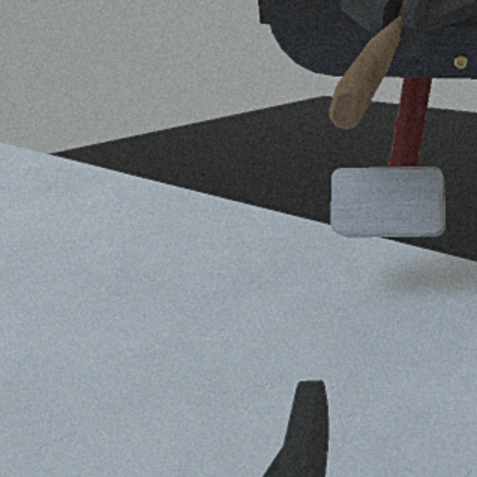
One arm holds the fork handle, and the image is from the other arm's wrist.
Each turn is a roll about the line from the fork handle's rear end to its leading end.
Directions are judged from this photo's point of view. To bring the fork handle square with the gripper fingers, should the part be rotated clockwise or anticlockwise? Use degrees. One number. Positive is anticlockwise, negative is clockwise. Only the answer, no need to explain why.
19

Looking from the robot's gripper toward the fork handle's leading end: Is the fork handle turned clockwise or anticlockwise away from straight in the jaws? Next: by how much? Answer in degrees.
Anticlockwise, 19°

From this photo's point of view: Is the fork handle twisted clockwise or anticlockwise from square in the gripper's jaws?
Clockwise

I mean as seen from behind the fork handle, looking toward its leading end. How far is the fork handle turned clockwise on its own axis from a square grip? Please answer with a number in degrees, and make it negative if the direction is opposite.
-19
